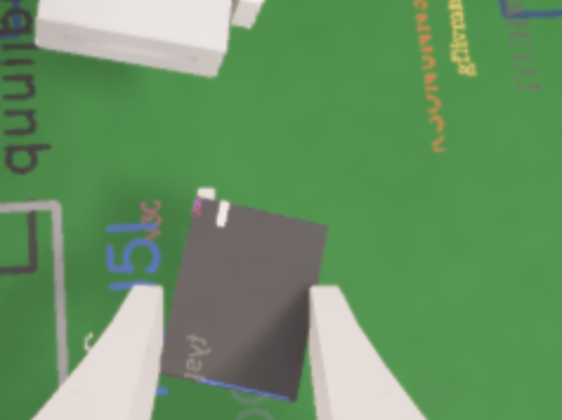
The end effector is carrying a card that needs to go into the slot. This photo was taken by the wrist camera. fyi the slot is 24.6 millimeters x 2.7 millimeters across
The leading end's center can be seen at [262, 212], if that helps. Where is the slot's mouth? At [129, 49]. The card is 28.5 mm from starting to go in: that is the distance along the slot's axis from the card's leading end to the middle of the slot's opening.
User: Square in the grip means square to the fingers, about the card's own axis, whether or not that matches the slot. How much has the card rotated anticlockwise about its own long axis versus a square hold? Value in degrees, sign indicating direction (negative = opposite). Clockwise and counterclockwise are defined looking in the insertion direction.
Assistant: -8
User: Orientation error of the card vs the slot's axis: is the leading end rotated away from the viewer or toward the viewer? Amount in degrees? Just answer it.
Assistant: 0°
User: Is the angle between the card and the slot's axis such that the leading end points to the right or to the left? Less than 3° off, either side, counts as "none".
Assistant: Right
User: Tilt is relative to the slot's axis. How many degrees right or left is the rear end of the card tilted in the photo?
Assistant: 6° left.
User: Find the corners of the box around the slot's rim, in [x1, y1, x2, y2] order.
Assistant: [61, 34, 197, 63]
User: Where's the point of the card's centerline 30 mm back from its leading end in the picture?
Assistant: [228, 376]
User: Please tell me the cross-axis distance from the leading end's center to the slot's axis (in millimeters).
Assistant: 26.9 mm
